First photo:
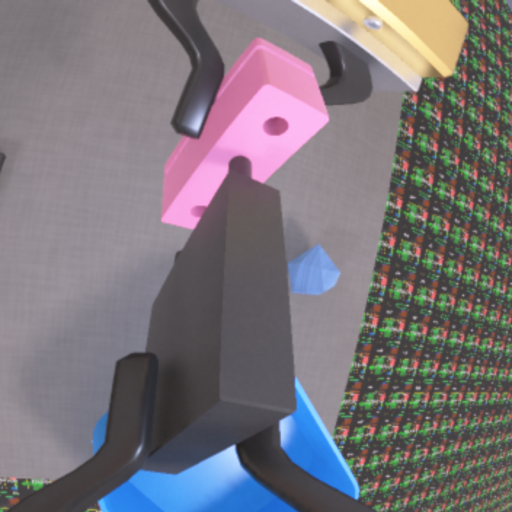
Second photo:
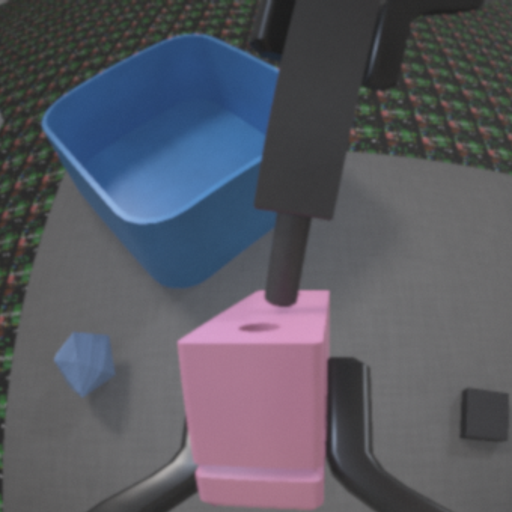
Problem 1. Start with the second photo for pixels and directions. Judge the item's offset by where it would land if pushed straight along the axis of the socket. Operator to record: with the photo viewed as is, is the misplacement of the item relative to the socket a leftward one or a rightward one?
Rightward
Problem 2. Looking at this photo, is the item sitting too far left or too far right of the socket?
It's sitting too far right.
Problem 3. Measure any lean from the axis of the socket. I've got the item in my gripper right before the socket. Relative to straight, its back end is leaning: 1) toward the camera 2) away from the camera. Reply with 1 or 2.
1
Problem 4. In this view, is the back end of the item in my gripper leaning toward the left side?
No
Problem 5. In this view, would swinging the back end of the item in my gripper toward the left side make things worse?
No
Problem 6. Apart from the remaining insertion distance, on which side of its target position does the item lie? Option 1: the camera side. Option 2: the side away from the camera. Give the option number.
2
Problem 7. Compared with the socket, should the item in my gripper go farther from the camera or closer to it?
It should go closer to the camera.
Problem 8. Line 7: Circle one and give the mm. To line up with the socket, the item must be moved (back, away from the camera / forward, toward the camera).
Forward, toward the camera, 12.4 mm
